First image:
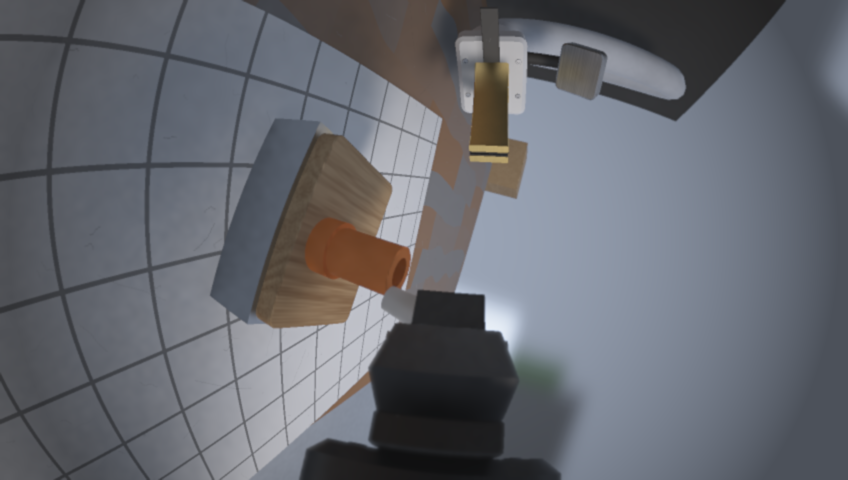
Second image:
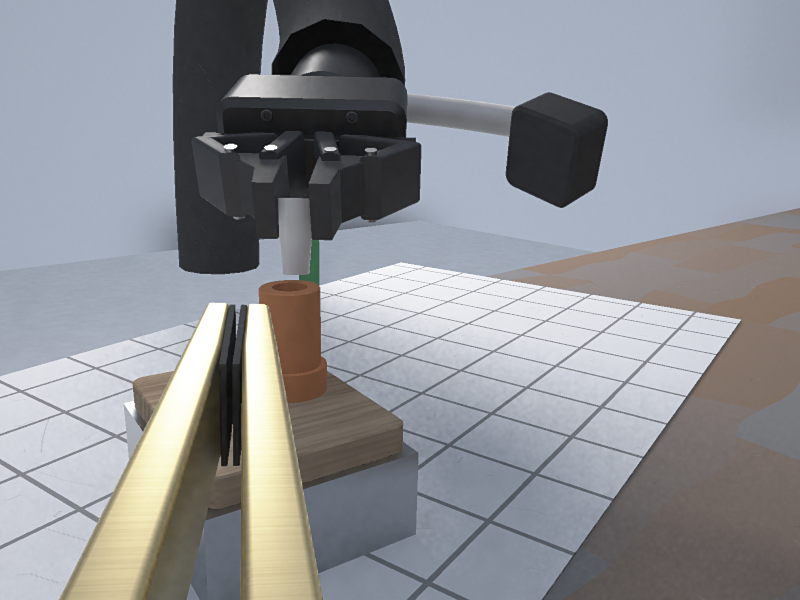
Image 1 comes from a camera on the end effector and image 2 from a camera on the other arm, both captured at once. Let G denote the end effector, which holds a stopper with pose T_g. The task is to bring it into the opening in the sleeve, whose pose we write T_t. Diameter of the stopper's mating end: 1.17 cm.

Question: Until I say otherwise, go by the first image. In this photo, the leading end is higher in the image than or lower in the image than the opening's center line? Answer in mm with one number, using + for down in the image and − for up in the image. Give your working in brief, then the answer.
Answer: Leading end at (388, 298), opening at (399, 272)
Gap along the axis ≈ 1.8 mm
Pushed straight in, it lands at (384, 296)
Its miss has a component of 27.4 px down in the image
Scale that way ≈ 2.63 px/mm
Offset = 27.4 / 2.63 = 10.4 mm
Final answer: 10.4
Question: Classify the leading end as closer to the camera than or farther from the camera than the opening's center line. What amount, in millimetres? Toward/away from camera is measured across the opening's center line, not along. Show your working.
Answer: The first image: leading end at (388, 298), opening at (399, 272)
The second image: leading end at (295, 273), opening at (289, 286)
Let g be the gap along the axis, d the offset away from the first image's camera, and s the offset downward in the first image
s ≈ 10.4 mm
In the first image it looks -0.7 mm out along the axis: 0.94 g + 0.35 d - 0.02 s = -0.7
In the second image it looks 2.3 mm across the axis (right is positive): -0.93 d - 0.36 s = 2.3
Solving: g = 1.9 mm, d = -6.5 mm
Final answer: closer, 6.5 mm
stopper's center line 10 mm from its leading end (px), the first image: (411, 310)
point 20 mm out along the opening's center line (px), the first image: (447, 289)
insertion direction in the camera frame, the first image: [-0.91, -0.28, 0.30]
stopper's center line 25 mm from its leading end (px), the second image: (295, 204)
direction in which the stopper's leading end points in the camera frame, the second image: [-0.02, 0.99, 0.15]
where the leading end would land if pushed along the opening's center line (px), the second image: (295, 278)
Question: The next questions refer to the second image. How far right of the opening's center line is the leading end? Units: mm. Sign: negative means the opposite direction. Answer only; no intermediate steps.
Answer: 2.3
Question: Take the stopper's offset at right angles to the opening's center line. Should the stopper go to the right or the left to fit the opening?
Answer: It should go to the left.
